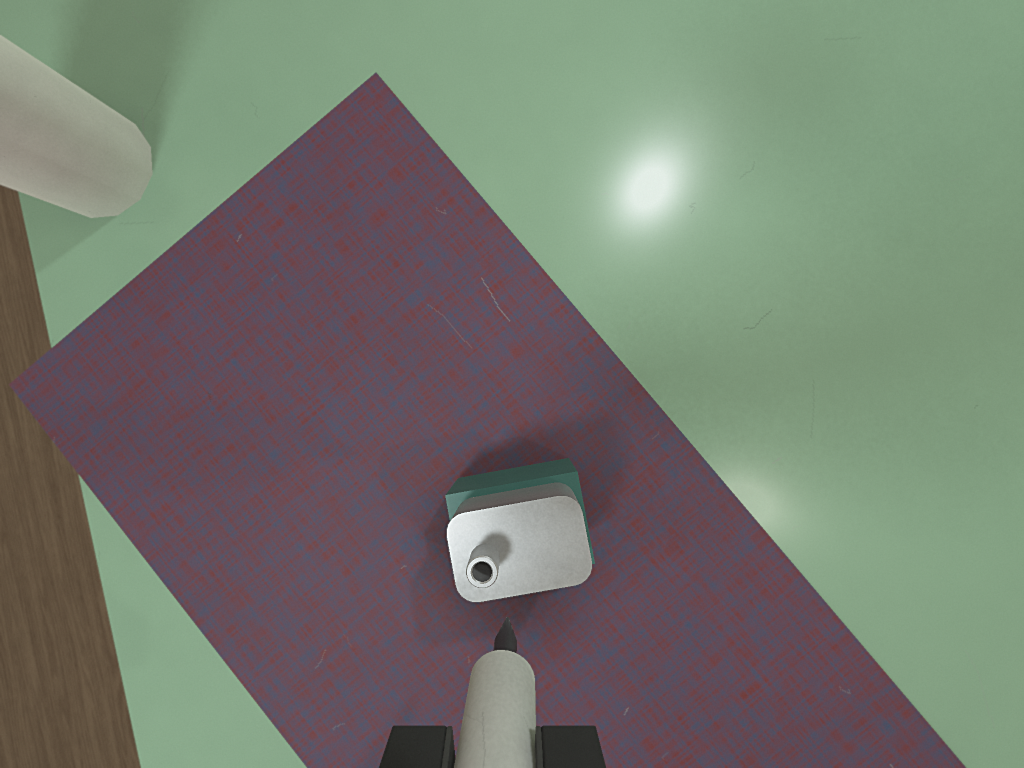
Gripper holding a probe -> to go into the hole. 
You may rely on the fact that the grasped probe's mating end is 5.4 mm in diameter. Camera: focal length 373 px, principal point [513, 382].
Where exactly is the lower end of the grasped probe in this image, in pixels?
[507, 618]

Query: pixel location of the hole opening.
[481, 572]

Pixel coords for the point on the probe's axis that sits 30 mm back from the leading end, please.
[498, 734]

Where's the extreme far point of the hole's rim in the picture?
[480, 582]

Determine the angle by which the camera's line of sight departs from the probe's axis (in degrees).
36°

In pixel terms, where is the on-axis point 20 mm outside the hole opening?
[473, 608]

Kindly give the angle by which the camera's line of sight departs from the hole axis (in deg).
27°

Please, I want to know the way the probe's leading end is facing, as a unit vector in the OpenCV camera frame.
[0.04, -0.07, 1.00]

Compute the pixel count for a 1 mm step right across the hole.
3.1

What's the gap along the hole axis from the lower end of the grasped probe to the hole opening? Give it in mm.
25 mm

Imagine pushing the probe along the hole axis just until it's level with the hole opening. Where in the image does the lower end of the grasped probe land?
[510, 571]

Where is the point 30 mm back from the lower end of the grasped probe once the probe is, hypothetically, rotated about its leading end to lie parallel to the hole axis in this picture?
[500, 720]

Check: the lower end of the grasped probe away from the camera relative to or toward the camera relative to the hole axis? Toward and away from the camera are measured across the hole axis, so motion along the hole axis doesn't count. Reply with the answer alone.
toward

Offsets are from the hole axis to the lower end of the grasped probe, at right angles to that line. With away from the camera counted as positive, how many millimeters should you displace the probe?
2 mm

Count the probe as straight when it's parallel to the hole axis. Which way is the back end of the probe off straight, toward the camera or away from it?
Away from the camera, by 5°.

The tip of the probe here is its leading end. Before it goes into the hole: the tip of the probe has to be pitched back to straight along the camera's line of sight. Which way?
Away from the lens
